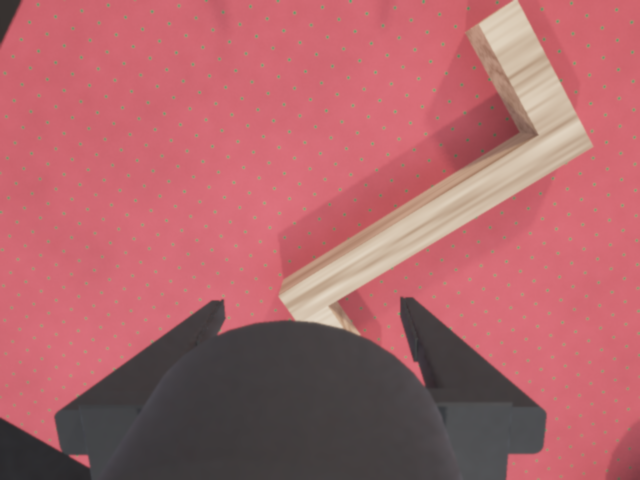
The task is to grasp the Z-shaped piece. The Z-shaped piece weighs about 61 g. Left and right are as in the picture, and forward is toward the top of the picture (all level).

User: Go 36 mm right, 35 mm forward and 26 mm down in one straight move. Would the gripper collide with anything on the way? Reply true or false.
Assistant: false
